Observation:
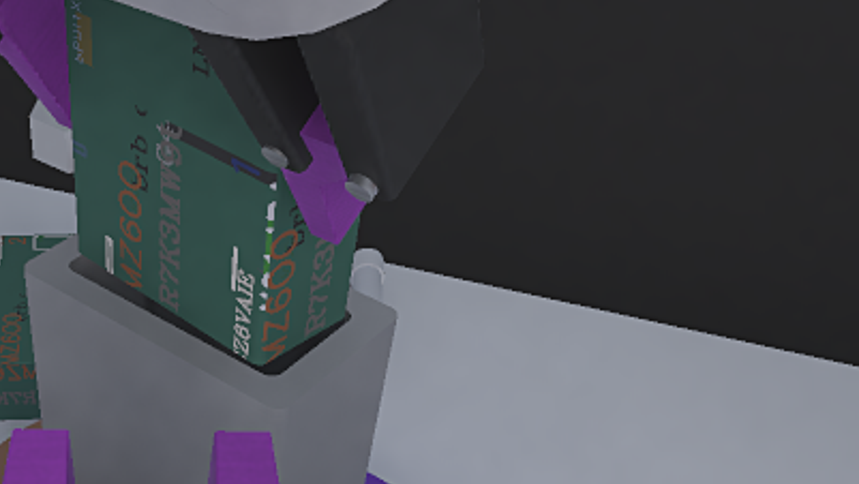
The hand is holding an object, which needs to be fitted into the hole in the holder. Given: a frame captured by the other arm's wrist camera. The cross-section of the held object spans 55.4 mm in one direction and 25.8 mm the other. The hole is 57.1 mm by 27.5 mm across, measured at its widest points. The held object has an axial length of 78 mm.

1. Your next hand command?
Twist the object 6 degrees anticlockwise, as seen from its rear end. Then guide it straight in.
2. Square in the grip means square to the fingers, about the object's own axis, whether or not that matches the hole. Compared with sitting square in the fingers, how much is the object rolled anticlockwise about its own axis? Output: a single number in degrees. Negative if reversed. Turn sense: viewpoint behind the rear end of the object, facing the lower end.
-6
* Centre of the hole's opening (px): (205, 289)
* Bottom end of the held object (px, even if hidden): (206, 282)
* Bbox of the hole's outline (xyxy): [63, 214, 356, 380]
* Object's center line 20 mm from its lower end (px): (210, 194)
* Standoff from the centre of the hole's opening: 1.7 mm
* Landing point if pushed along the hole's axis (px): (206, 289)
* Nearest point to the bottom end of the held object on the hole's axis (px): (206, 282)
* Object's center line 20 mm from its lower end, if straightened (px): (209, 196)
